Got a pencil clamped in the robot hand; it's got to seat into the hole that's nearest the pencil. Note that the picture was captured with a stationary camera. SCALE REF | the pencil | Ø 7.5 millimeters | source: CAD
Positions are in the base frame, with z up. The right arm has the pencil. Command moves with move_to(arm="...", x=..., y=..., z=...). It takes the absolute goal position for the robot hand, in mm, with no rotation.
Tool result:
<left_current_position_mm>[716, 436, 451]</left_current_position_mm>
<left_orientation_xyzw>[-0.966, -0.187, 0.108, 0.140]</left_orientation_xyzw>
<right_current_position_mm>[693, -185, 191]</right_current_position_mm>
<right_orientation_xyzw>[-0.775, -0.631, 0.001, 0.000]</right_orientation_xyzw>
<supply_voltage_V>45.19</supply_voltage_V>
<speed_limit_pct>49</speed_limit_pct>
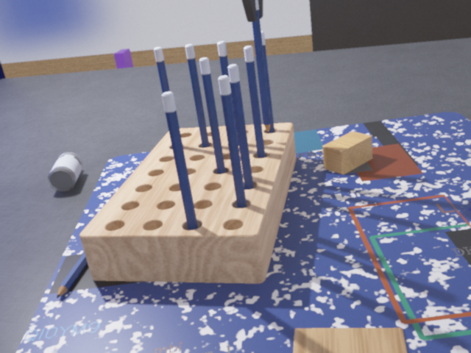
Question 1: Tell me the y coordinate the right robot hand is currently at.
-185
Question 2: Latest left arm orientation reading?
[-0.966, -0.187, 0.108, 0.140]
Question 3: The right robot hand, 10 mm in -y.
move_to(arm="right", x=693, y=-195, z=191)
